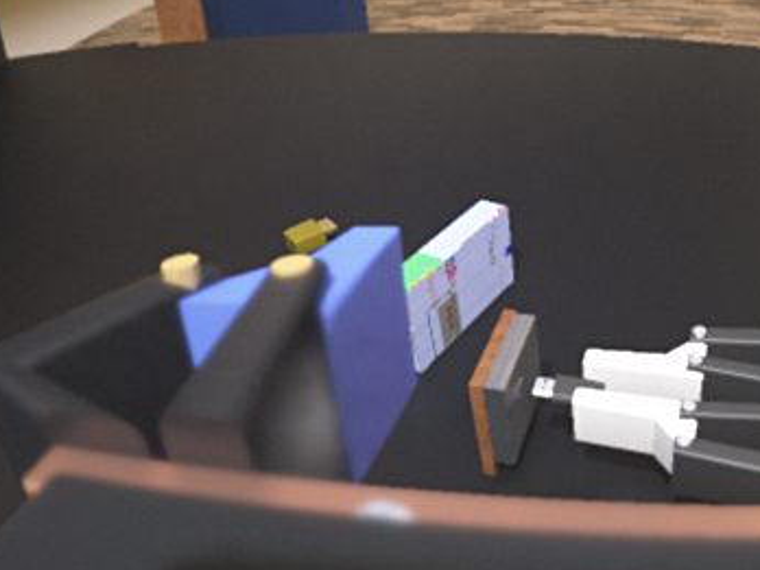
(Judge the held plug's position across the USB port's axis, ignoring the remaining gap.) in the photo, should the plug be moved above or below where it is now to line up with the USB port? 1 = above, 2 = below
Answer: 2
